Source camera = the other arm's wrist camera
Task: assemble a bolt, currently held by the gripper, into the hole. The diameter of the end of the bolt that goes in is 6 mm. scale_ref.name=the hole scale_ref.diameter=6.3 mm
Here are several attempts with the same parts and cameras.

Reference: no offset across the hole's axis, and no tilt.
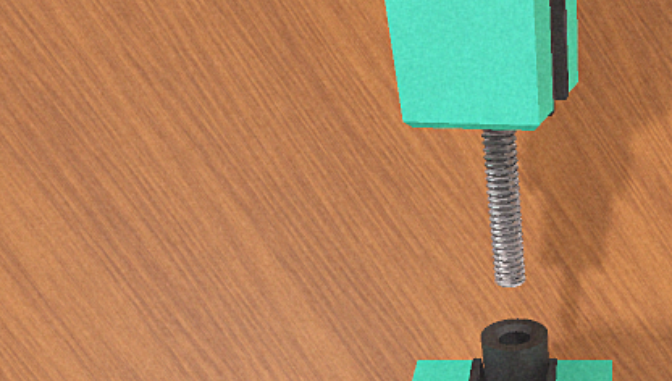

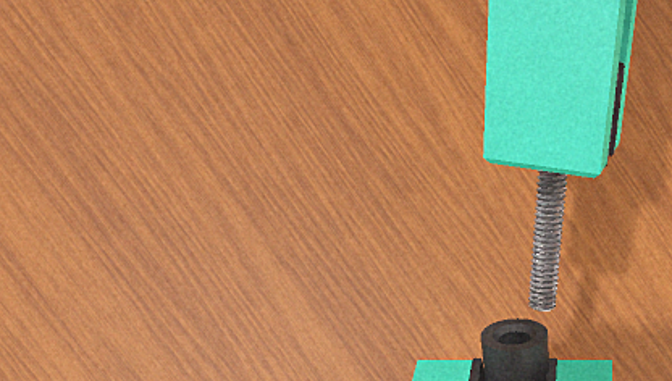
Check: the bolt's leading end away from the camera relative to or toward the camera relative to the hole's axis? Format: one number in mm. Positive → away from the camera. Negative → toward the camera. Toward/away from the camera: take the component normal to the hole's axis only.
10.3
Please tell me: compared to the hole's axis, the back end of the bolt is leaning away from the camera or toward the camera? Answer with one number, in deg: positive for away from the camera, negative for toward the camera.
4
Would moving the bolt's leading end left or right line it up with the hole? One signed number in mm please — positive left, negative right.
5.9
